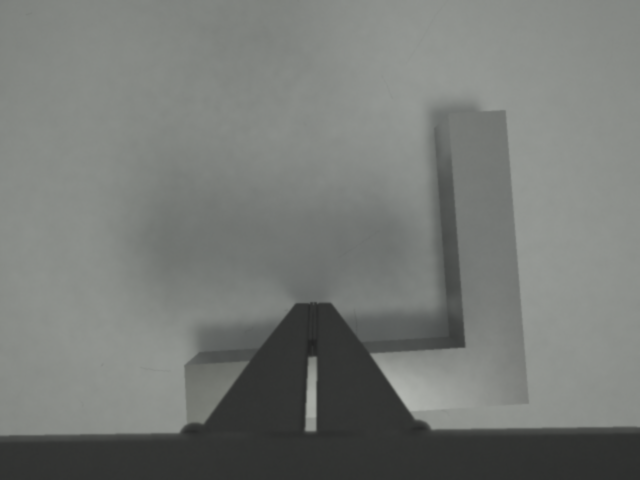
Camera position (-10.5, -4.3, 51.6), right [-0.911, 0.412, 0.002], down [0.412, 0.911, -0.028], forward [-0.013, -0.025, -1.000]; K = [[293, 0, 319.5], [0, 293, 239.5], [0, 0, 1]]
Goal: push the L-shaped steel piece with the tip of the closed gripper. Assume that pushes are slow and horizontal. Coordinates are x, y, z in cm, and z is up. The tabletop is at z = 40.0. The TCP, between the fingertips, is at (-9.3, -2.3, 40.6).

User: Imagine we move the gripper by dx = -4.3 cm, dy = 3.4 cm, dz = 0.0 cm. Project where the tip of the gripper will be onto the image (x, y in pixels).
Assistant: (456, 345)

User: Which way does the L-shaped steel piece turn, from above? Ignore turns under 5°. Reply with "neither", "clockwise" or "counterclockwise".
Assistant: neither

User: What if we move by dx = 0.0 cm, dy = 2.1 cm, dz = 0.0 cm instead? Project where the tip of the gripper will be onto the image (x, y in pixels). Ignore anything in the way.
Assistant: (336, 359)

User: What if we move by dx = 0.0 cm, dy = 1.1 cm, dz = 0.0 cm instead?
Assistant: (326, 337)

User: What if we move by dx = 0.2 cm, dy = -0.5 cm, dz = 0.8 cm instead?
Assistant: (301, 303)
